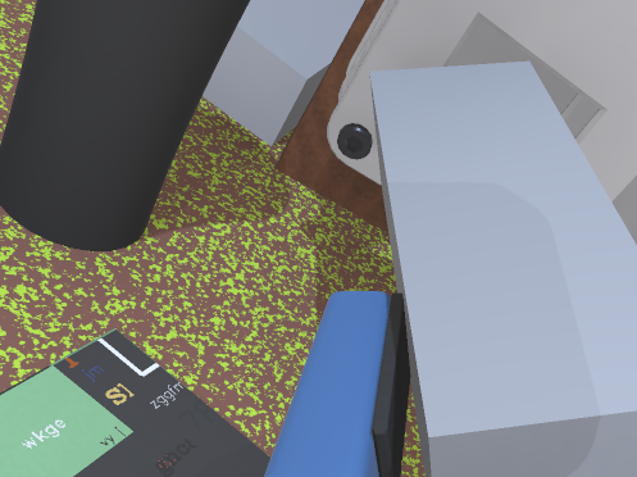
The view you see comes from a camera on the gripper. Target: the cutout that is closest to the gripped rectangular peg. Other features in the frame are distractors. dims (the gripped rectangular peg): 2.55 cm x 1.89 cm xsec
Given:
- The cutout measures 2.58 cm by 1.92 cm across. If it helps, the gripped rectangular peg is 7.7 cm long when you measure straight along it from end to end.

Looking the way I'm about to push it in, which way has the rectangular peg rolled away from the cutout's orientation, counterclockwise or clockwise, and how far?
Counterclockwise, 35°.
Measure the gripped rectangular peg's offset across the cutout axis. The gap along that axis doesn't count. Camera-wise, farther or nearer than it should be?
Nearer
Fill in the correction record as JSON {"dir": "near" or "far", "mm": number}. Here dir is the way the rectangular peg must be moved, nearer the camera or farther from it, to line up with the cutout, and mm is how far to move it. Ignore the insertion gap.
{"dir": "far", "mm": 1.1}
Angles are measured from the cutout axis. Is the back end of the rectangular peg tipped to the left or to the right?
right
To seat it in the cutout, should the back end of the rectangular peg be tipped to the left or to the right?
left
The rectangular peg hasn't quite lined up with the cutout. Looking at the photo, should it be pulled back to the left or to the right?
It should be pulled back to the right.
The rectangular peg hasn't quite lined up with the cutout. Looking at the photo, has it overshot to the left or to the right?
It has overshot to the left.
